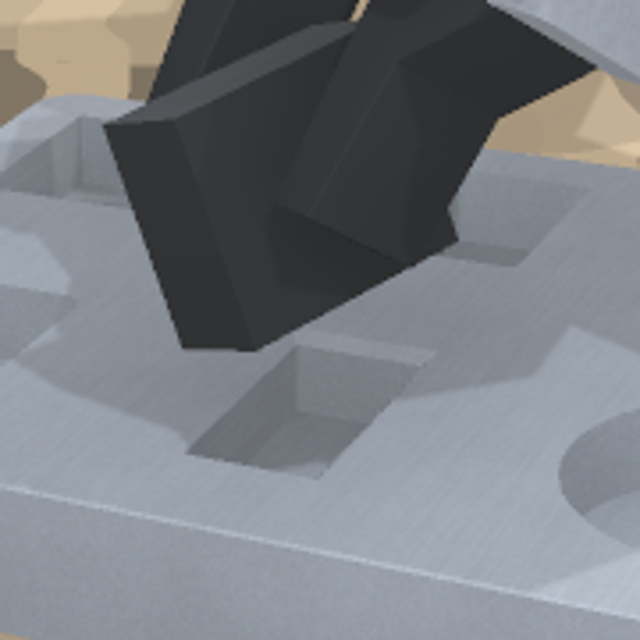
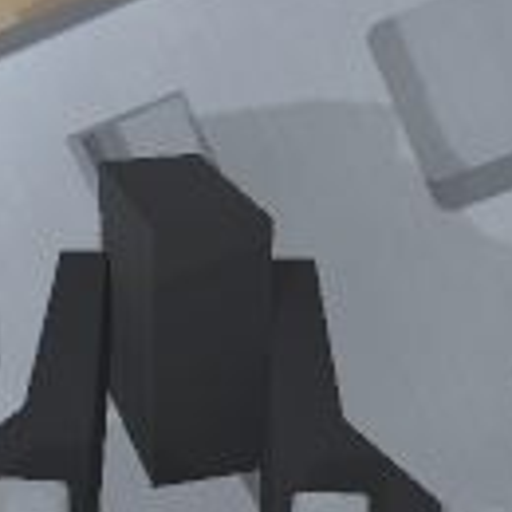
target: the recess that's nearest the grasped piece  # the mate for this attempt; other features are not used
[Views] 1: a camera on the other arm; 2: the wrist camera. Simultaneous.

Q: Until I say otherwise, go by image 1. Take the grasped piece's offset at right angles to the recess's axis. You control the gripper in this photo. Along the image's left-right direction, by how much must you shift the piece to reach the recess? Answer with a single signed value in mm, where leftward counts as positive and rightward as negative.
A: +2.0 mm
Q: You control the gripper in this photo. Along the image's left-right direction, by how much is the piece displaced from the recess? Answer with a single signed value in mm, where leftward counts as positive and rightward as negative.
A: -2.0 mm
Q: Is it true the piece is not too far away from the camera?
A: Yes
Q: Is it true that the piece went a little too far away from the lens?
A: No
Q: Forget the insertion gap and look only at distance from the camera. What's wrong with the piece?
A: Too close to the camera.
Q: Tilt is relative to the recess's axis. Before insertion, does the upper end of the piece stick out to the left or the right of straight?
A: left
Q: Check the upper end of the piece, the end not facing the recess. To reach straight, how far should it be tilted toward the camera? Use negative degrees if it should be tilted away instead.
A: 9°
